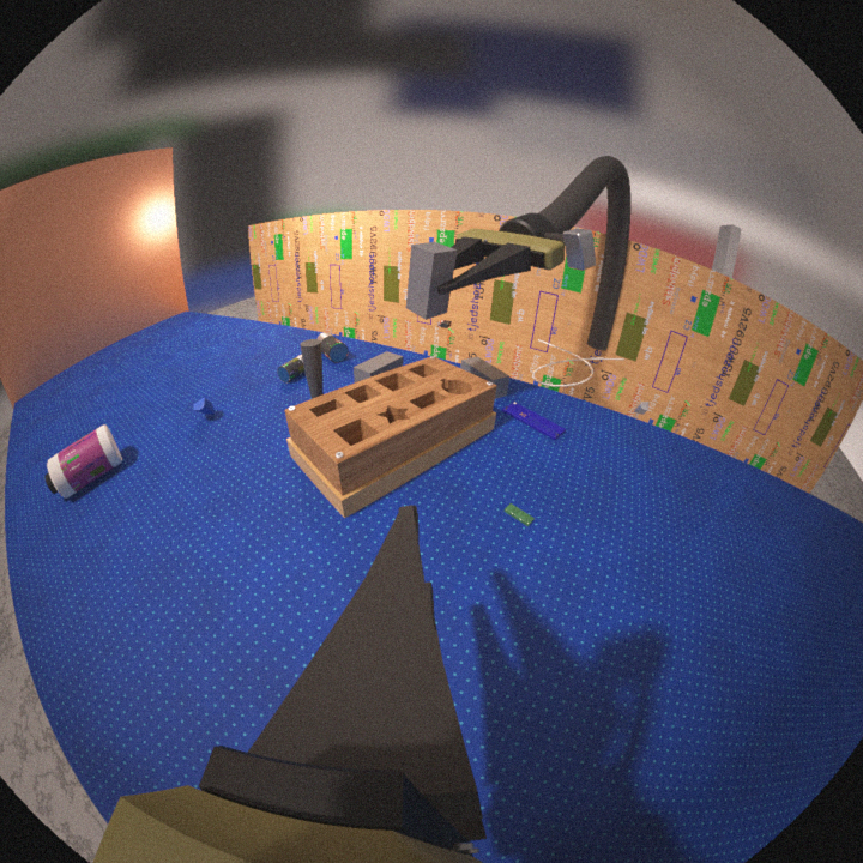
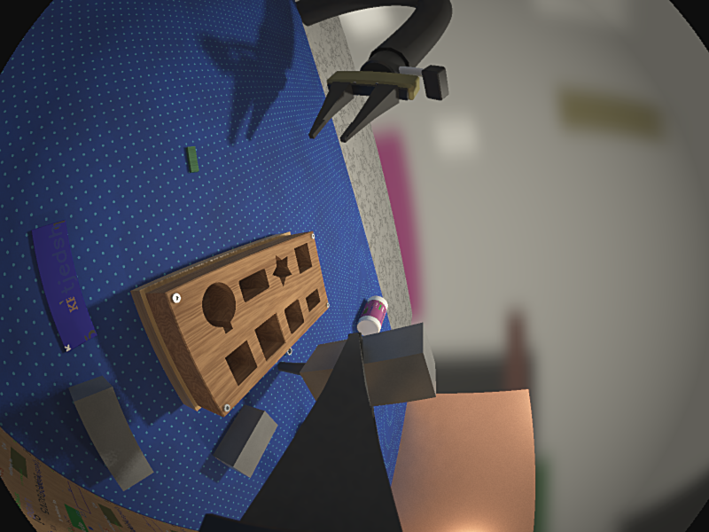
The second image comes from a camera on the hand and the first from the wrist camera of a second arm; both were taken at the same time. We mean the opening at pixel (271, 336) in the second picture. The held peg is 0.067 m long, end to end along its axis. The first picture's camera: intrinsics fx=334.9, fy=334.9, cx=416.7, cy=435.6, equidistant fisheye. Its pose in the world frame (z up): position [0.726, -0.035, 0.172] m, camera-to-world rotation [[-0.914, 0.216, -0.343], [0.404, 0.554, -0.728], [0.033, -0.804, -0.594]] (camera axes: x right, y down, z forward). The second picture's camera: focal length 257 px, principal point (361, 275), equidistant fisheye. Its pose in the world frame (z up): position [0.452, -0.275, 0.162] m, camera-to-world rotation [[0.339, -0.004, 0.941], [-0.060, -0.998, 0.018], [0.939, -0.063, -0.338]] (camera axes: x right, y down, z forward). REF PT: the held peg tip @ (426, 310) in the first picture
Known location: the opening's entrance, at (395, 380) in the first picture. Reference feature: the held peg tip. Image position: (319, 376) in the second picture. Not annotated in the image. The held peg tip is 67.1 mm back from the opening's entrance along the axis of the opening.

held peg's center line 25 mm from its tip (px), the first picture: (429, 288)
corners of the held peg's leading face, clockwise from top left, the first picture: (405, 308), (427, 301), (447, 312), (425, 320)
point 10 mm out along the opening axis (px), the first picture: (395, 372)
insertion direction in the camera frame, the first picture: [-0.03, 0.80, 0.59]
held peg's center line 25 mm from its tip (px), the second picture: (356, 372)
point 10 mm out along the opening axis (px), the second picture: (280, 337)
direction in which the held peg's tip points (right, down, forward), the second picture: [-0.91, 0.27, 0.30]
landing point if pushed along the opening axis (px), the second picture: (242, 364)
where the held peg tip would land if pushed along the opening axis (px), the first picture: (423, 370)

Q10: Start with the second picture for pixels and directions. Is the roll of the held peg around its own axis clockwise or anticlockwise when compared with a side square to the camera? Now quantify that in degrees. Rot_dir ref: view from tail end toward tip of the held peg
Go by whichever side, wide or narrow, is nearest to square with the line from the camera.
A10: 36 degrees anticlockwise

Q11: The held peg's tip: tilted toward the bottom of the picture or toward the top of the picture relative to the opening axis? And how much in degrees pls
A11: 12 degrees down

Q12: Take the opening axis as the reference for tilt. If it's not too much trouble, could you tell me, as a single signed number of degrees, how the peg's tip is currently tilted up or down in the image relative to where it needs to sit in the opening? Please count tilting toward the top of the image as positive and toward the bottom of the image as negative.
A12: -12°

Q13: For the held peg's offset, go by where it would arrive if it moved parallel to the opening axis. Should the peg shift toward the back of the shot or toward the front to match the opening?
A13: Toward the back

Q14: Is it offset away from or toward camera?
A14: Toward

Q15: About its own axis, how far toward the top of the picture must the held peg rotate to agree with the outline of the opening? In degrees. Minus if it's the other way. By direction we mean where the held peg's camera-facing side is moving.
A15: 0

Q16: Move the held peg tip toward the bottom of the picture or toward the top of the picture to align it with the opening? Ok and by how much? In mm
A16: 25.0 mm up

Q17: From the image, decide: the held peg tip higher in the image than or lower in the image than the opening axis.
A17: lower
